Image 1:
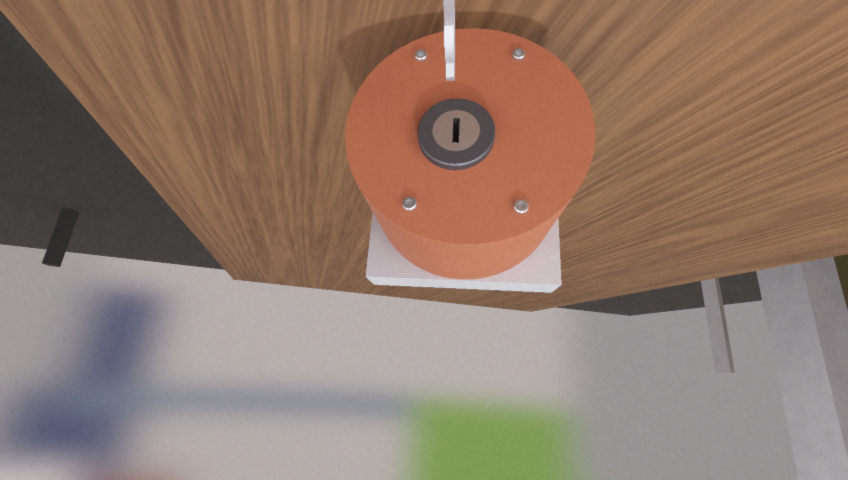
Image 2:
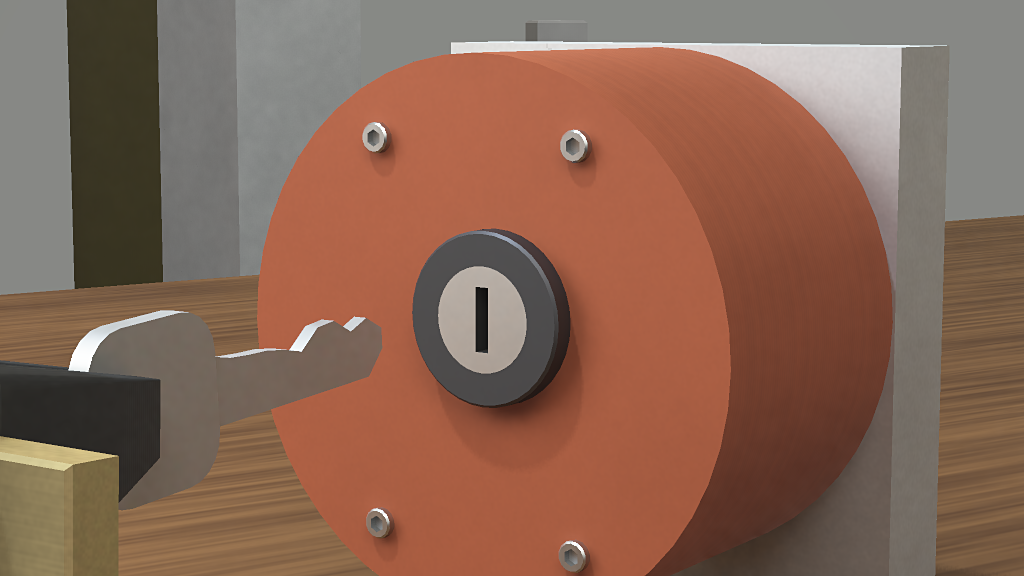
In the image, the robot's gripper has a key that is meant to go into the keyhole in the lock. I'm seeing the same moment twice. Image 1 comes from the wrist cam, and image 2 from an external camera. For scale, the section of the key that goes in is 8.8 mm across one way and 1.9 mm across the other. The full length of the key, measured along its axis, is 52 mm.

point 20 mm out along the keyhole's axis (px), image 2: (393, 338)
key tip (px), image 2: (375, 337)
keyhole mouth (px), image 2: (481, 320)

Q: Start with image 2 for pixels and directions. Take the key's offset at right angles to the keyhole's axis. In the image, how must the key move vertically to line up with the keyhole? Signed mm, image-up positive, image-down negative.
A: -1 mm

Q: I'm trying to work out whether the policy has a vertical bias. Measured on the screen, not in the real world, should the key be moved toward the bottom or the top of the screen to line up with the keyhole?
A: Bottom
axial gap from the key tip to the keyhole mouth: 25 mm
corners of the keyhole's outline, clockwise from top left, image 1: (453, 117), (459, 117), (458, 142), (452, 142)
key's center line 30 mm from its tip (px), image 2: (217, 386)
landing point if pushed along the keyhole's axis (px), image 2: (489, 313)
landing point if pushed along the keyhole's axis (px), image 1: (451, 132)
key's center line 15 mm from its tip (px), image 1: (449, 24)
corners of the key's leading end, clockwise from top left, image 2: (369, 326), (381, 327), (382, 347), (370, 346)
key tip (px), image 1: (450, 76)

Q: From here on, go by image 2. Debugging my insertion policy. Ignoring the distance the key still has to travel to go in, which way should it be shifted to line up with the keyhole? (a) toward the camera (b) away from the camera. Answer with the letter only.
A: b

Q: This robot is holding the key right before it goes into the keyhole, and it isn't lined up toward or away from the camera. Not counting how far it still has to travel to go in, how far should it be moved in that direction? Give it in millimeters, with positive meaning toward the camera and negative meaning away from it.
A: -1 mm

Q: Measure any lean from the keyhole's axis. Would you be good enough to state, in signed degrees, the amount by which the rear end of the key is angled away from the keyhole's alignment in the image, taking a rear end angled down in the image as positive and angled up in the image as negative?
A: +4°

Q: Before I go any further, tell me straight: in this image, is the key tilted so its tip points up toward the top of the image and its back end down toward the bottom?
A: Yes
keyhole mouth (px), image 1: (456, 130)
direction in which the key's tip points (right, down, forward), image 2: [0.56, -0.17, 0.81]
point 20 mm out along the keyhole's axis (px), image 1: (455, 87)
